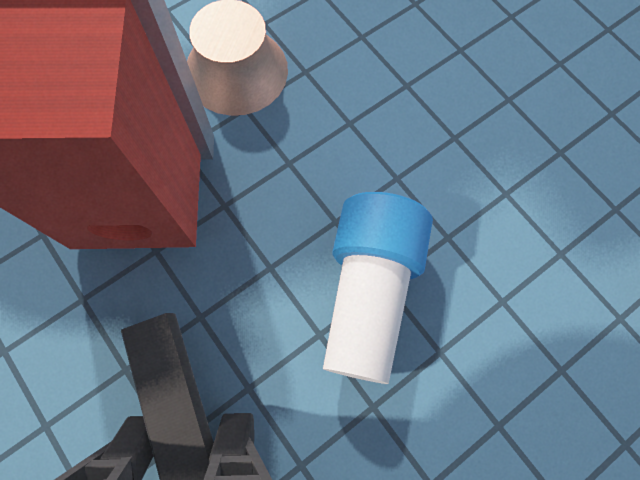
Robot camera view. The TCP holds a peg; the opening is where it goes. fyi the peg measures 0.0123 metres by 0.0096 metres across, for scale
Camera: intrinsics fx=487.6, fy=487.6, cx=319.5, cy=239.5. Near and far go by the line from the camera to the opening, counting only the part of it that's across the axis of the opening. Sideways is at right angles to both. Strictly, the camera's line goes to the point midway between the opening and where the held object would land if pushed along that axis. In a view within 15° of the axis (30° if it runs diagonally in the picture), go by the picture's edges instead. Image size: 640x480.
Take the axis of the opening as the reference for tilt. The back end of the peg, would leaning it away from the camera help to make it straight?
Yes
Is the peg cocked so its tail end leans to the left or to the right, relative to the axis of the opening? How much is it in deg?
18° right
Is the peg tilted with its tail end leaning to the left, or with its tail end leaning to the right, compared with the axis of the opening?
Right
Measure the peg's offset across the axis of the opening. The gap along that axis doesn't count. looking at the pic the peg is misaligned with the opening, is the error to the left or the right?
to the right
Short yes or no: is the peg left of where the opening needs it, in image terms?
No
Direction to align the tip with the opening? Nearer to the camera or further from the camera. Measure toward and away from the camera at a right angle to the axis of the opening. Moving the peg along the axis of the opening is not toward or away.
Nearer
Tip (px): [148, 323]
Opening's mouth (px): [120, 231]
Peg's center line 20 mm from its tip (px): [173, 409]
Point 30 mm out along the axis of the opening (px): [106, 369]
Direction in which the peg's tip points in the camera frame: [-0.36, -0.89, 0.28]
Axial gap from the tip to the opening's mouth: 20 mm
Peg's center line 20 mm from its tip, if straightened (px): [141, 416]
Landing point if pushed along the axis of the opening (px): [155, 241]
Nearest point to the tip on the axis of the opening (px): [111, 318]
